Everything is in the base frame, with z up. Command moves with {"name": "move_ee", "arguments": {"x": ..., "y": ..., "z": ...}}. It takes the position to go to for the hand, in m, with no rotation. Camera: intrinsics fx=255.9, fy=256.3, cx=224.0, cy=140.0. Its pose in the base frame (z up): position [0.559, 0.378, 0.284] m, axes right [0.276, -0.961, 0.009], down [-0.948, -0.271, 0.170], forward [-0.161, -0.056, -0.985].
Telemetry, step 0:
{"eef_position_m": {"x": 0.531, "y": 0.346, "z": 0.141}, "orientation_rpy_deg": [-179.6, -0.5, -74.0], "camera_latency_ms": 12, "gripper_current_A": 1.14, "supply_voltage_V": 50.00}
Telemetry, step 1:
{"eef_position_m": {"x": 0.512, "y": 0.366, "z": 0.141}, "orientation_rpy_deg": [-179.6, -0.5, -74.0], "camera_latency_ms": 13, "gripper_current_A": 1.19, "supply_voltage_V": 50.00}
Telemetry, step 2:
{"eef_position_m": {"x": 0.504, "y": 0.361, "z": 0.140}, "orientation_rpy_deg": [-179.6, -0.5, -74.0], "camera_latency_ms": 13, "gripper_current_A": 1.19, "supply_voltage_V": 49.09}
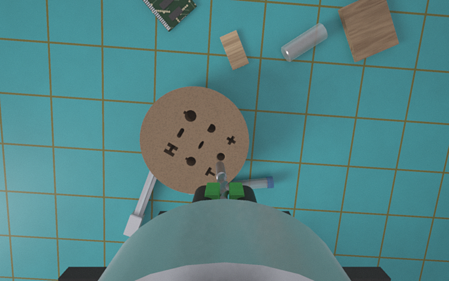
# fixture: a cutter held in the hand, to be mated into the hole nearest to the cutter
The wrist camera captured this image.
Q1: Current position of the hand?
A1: {"x": 0.504, "y": 0.361, "z": 0.140}
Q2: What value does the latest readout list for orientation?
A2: [-179.6, -0.5, -74.0]
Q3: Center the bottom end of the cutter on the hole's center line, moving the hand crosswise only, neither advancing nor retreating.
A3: {"name": "move_ee", "arguments": {"x": 0.506, "y": 0.361, "z": 0.140}}
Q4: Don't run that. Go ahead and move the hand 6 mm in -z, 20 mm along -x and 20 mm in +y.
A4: {"name": "move_ee", "arguments": {"x": 0.484, "y": 0.381, "z": 0.134}}
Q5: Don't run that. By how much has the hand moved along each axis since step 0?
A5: {"x": -0.027, "y": 0.015, "z": -0.001}
